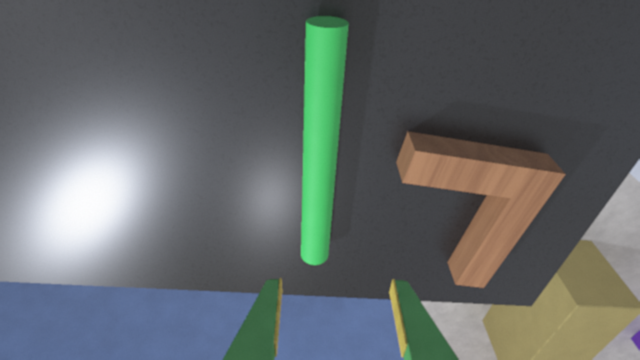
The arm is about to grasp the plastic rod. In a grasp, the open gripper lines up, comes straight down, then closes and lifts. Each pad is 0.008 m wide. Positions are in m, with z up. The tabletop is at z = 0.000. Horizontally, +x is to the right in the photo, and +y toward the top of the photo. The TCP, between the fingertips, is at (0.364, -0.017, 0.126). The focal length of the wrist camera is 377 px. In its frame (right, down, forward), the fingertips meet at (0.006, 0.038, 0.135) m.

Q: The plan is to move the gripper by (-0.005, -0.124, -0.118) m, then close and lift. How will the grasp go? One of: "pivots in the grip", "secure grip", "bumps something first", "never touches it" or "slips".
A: never touches it

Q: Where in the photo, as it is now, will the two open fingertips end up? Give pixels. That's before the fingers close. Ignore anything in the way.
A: (295, 259) and (344, 260)

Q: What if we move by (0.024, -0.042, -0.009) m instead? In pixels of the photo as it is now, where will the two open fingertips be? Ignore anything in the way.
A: (342, 326) and (430, 326)

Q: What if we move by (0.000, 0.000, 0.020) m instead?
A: (277, 336) and (400, 337)

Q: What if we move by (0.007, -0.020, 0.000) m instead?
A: (302, 317) and (401, 317)

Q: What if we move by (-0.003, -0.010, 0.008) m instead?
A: (272, 320) and (382, 321)

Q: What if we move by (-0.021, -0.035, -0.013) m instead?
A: (240, 311) and (329, 311)

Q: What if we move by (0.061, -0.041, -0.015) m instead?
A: (424, 312) and (509, 312)
